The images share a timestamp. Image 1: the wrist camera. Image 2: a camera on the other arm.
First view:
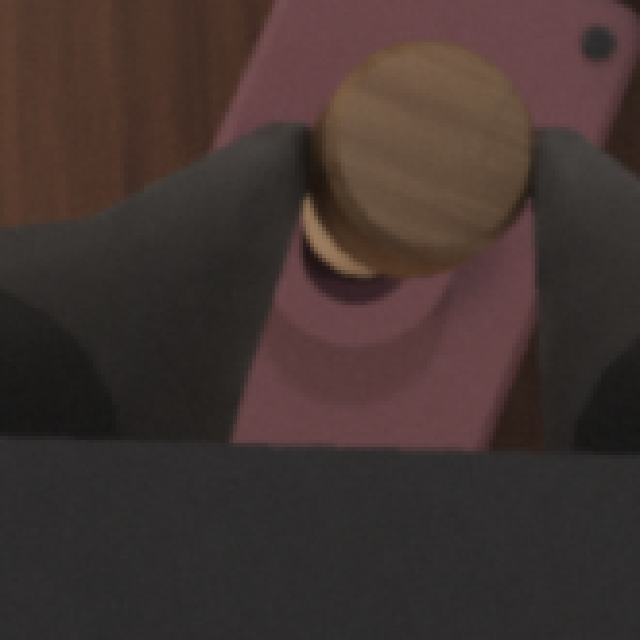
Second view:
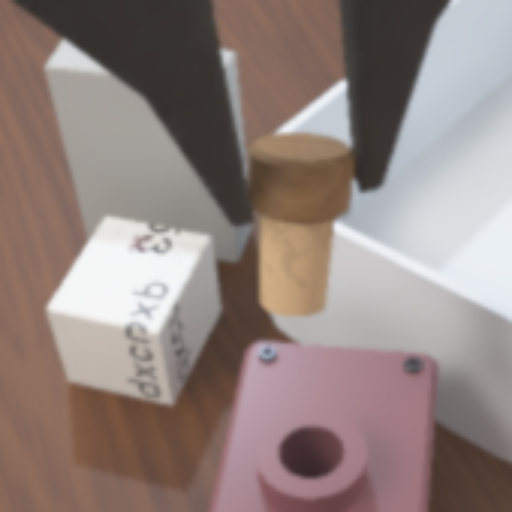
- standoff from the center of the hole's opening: 33 mm
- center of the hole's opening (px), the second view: (311,451)
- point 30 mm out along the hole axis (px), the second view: (306,348)
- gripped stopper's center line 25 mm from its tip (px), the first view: (426,153)
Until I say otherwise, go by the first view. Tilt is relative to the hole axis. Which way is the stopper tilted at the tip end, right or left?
Left
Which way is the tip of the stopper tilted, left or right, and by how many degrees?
Left, 10 degrees
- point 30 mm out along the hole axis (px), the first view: (363,298)
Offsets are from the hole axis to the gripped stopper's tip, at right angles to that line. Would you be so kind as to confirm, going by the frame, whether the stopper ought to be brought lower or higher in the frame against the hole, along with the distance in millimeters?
Lower, 8 mm
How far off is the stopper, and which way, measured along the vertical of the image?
8 mm toward the top
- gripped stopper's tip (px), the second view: (293,302)
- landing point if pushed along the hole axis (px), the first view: (358,166)
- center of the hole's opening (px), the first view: (357,244)
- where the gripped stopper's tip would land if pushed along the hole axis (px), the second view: (300,419)
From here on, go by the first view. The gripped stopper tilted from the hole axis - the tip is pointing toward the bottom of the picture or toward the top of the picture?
down
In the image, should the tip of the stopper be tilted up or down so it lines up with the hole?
up
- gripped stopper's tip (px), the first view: (364,211)
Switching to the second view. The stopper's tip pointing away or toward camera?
toward
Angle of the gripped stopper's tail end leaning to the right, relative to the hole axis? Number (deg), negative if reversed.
6
